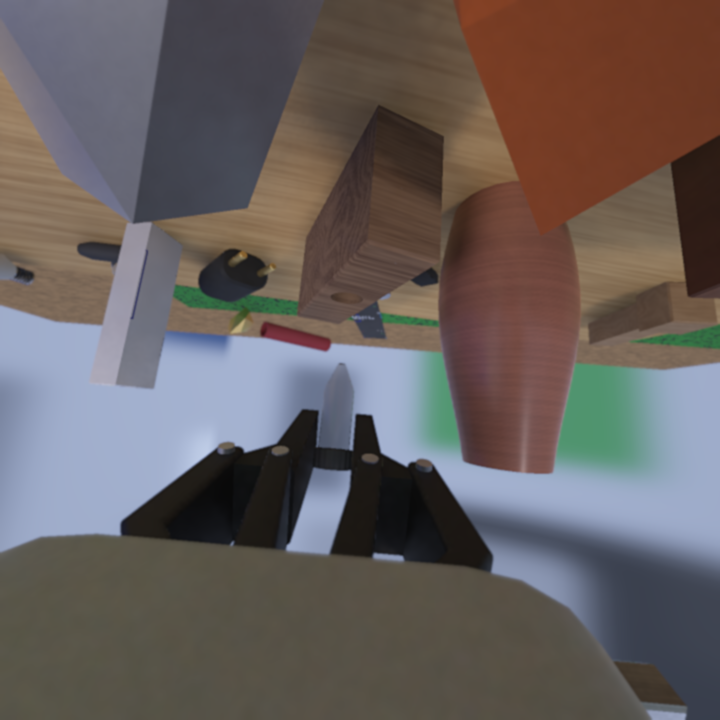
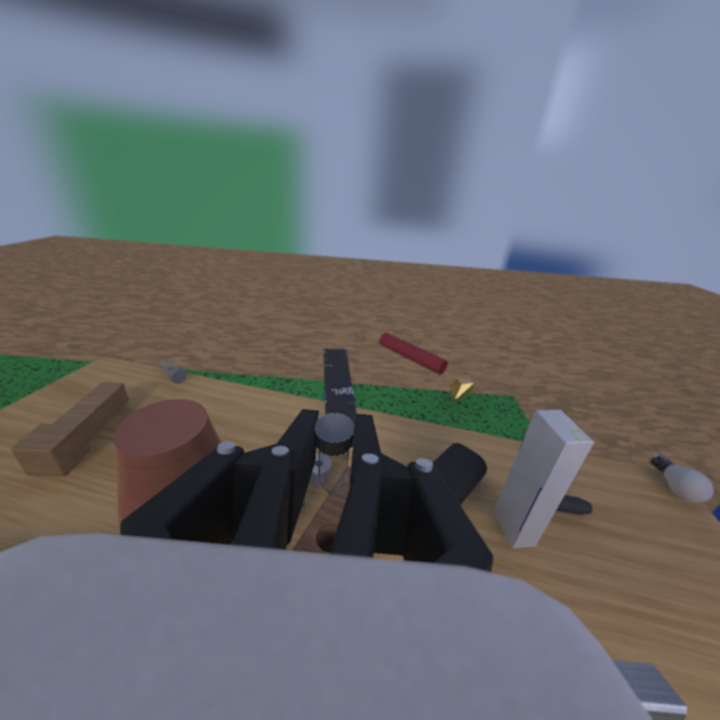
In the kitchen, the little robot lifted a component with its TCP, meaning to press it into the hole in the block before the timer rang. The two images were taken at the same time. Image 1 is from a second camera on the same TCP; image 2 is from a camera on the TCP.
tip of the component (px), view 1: (342, 363)
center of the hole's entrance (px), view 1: (346, 298)
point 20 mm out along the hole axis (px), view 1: (342, 343)
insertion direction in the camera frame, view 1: [0.08, -0.98, 0.19]
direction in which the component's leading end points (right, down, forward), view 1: [0.08, -0.96, 0.26]
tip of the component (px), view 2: (332, 493)
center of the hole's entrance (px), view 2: (330, 537)
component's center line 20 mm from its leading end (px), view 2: (333, 464)
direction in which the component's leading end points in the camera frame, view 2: [-0.07, 0.85, 0.53]
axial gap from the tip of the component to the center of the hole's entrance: 28.4 mm
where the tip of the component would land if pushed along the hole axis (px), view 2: (330, 530)
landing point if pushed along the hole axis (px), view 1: (347, 301)

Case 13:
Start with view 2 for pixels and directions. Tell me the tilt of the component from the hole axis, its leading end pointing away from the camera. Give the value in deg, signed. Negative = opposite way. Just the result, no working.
4

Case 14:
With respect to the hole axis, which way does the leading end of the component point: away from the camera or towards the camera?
away

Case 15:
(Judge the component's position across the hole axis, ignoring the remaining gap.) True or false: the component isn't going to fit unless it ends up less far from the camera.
True

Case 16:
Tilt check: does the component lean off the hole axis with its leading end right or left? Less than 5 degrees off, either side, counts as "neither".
neither

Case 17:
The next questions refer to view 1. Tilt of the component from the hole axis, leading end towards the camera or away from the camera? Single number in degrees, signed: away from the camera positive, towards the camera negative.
4

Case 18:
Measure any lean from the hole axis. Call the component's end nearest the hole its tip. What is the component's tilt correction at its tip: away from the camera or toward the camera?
The tip needs 4° toward the camera.

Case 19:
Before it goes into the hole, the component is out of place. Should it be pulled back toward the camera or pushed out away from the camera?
Pulled back

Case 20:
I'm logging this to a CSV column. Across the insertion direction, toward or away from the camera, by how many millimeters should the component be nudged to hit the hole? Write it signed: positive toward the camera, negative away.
3.3
